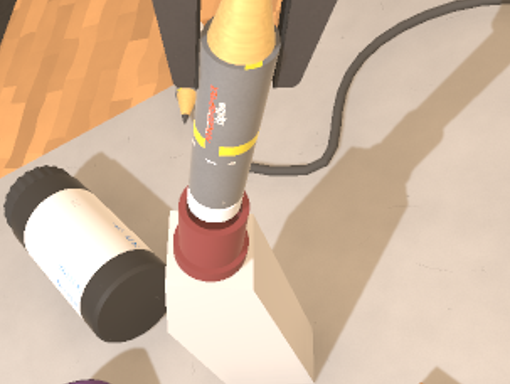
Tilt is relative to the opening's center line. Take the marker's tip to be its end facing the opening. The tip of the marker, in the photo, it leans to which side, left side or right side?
left

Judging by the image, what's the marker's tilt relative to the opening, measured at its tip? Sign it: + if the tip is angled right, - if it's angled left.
-2°

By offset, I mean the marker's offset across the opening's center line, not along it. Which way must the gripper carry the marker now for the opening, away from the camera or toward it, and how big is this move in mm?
Toward the camera, 1 mm.

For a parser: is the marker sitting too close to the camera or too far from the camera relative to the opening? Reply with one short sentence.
It is too far from the camera.

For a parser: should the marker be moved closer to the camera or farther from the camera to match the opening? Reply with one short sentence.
It should be moved closer to the camera.
